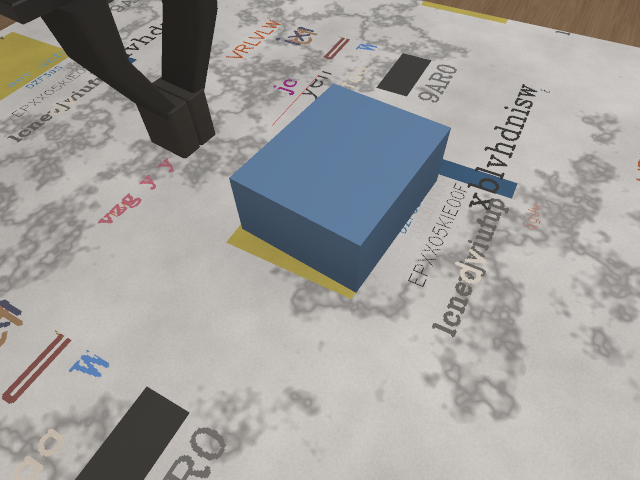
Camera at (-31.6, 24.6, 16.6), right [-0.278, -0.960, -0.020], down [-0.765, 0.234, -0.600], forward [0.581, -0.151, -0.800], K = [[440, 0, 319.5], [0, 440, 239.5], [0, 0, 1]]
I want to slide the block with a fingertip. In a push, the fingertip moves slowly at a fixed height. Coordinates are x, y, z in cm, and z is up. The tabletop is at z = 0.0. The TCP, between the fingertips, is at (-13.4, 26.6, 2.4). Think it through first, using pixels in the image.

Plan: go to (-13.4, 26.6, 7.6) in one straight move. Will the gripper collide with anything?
Path of the gripper's tip: (183, 138) to (149, 37)
Height above the table: 2.4 cm to 7.6 cm
Nothing is in the way.
Answer: No
